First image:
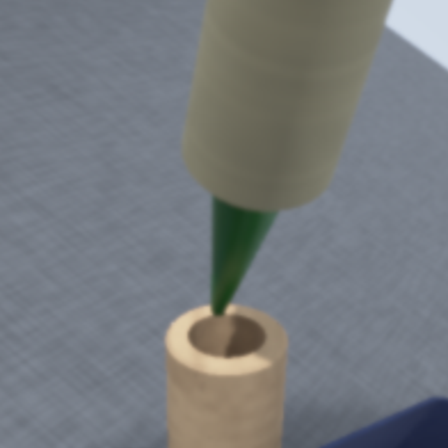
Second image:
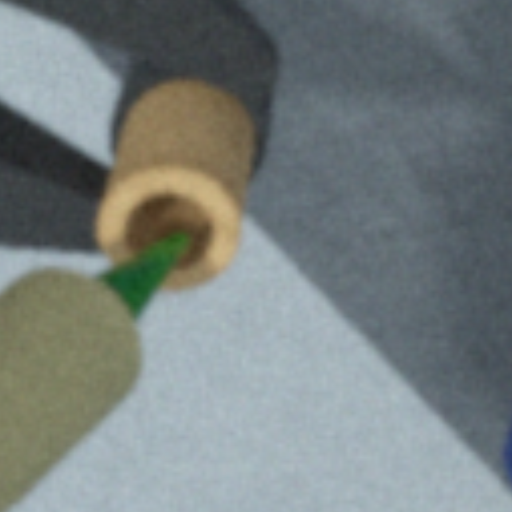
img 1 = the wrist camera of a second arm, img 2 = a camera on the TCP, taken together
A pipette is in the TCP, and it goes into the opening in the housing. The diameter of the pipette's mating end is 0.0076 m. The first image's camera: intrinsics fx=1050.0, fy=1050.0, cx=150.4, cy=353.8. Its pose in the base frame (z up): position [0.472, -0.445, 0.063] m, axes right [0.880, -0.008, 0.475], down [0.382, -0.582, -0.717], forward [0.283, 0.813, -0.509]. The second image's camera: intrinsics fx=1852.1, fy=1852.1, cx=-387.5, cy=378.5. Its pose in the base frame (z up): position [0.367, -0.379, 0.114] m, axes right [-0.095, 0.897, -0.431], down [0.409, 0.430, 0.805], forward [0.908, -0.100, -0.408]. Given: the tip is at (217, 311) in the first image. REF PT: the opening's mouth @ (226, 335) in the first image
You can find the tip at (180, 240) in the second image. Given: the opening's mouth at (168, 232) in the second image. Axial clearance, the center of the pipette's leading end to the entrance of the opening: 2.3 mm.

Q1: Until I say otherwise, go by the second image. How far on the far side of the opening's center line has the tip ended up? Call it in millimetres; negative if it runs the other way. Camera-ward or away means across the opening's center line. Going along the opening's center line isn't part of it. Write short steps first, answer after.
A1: The second image: tip at (180, 240), opening at (168, 232)
The first image: tip at (217, 311), opening at (226, 335)
Let g be the gap along the axis, d the offset away from the second image's camera, and s the offset to the right in the second image
s ≈ 1.2 mm
In the second image it looks 0.5 mm out along the axis: 0.44 g + 0.9 d - 0.01 s = 0.5
In the first image it looks 2.4 mm out along the axis: 0.82 g + 0.21 d + 0.53 s = 2.4
Solving: g = 2.3 mm, d = -0.6 mm
Answer: -0.6
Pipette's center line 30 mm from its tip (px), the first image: (278, 74)
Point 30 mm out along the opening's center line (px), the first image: (232, 45)
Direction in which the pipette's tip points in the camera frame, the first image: [-0.11, 0.58, 0.80]
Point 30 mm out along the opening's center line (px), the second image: (135, 400)
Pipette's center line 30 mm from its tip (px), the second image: (16, 385)
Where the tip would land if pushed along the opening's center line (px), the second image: (182, 229)
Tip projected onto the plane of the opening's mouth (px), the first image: (217, 330)

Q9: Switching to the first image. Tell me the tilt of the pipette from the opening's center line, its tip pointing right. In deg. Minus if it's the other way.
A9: -9

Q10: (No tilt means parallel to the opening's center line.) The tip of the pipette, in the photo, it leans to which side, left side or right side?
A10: left
